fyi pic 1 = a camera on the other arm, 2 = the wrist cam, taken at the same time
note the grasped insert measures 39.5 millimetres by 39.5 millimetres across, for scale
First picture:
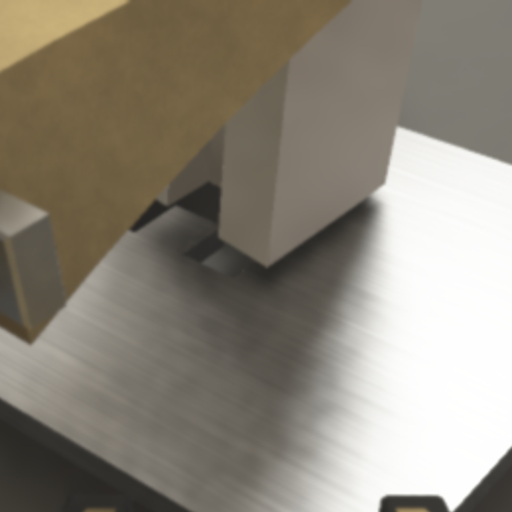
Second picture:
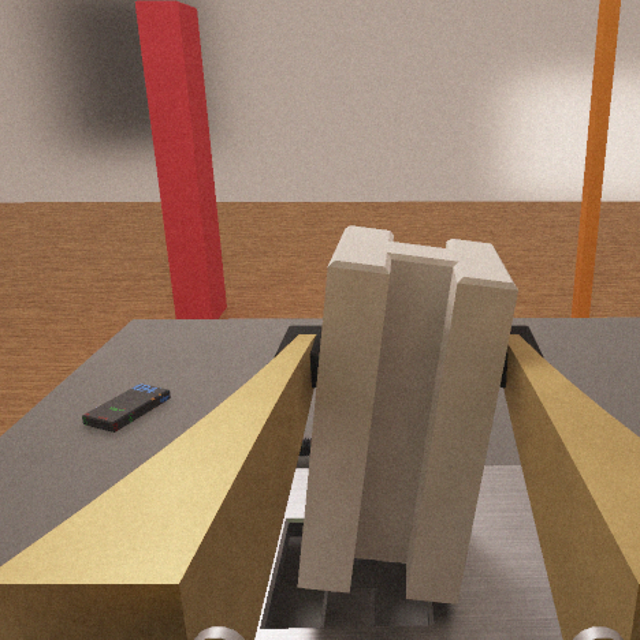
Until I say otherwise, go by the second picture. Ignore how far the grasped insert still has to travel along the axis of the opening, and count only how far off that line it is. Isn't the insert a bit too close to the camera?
No

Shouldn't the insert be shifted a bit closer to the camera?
Yes

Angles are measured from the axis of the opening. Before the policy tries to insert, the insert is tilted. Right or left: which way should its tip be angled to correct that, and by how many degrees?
Right, 8 degrees

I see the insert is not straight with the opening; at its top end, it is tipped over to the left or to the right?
It is tipped to the right.

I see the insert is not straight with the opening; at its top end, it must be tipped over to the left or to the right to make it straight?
It must be tipped to the left.

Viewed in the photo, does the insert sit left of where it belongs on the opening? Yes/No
No

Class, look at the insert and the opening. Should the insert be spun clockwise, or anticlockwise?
anticlockwise

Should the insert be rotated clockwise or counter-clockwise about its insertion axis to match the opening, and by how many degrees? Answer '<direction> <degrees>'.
counter-clockwise 2
